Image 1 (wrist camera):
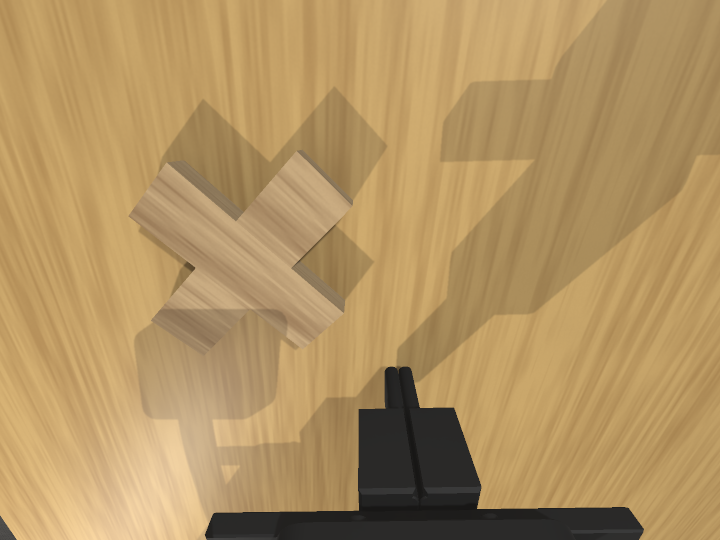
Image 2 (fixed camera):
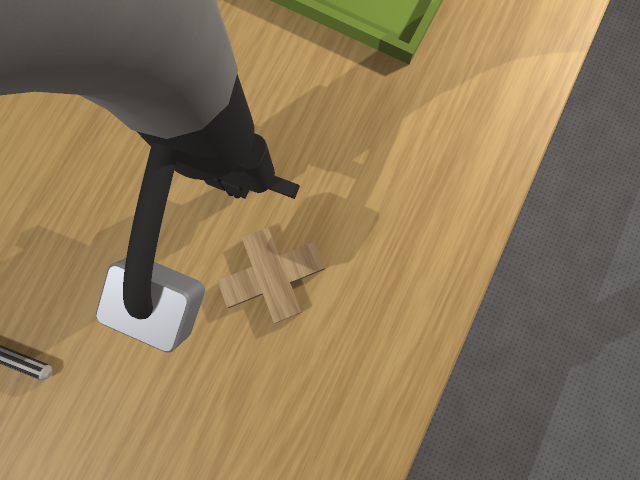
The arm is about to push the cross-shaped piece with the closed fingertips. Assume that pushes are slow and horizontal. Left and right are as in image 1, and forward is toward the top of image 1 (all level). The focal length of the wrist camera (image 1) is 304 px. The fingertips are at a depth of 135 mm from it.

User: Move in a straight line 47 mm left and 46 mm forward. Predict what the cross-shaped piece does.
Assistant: It slides along with almost no turn.
